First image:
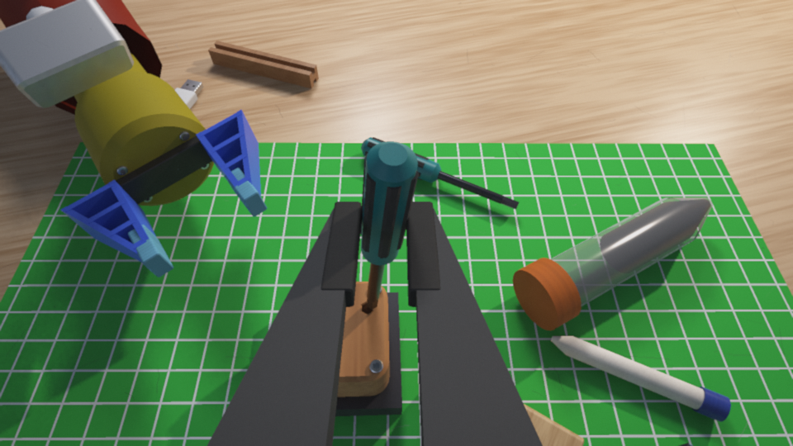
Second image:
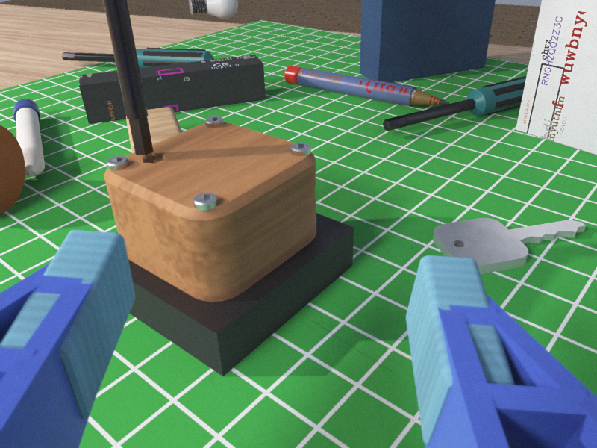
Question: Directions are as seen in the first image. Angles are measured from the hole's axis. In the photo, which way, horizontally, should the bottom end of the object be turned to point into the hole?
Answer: Right
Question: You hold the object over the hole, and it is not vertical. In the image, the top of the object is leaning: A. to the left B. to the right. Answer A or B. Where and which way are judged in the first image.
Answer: B
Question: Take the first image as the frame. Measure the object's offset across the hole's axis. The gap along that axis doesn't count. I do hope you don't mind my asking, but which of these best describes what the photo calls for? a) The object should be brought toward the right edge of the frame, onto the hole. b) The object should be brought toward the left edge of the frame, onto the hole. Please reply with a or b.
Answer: b
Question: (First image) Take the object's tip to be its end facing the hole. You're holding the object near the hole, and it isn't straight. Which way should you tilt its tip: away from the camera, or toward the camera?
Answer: toward
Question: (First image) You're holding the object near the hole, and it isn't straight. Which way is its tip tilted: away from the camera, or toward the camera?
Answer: away
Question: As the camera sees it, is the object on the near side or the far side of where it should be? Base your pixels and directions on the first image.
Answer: the far side
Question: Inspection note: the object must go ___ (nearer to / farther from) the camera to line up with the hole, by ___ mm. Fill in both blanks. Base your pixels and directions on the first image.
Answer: Nearer to, 1.0 mm
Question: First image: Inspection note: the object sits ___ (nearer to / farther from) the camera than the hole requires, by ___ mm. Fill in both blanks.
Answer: Farther from, 1.0 mm
